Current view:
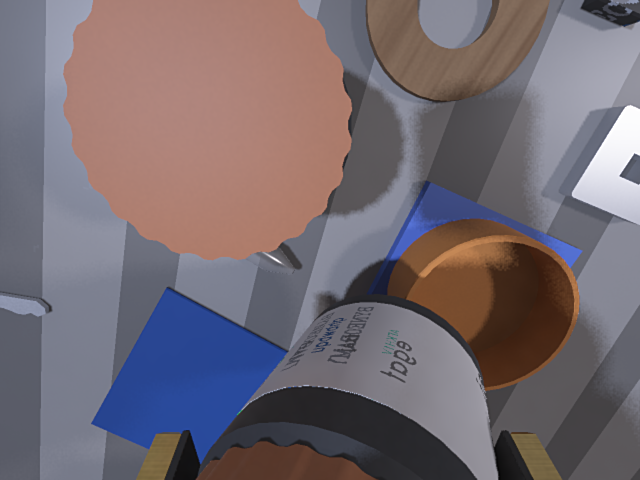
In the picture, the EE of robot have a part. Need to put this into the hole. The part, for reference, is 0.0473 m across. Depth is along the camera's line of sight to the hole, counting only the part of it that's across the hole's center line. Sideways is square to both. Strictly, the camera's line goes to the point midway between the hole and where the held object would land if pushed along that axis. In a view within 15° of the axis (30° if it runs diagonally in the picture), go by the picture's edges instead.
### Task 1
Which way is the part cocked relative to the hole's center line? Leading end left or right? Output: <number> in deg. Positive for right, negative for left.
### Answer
16
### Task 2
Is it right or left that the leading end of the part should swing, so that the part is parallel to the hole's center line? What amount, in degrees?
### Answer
16° left
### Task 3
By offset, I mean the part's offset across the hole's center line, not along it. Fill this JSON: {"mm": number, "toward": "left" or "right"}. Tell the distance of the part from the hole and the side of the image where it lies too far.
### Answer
{"mm": 33.1, "toward": "left"}
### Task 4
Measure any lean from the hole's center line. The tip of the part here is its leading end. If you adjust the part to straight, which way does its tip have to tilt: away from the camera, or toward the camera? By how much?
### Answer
Toward the camera, 14 degrees
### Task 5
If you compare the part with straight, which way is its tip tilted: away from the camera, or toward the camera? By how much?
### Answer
Away from the camera, 14 degrees
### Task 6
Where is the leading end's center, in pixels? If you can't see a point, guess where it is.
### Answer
(385, 373)
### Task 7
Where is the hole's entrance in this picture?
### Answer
(488, 320)
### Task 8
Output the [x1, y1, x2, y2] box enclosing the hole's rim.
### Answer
[405, 241, 574, 387]
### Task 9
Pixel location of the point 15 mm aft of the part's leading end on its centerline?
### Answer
(373, 413)
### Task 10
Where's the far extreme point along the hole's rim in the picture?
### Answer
(517, 378)
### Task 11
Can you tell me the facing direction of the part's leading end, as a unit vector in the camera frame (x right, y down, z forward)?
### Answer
[0.36, -0.24, 0.90]
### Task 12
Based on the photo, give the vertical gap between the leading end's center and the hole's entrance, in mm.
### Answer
17.4
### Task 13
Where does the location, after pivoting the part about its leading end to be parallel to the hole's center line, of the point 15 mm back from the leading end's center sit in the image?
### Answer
(398, 420)
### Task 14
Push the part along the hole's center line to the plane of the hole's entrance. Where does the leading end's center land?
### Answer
(375, 335)
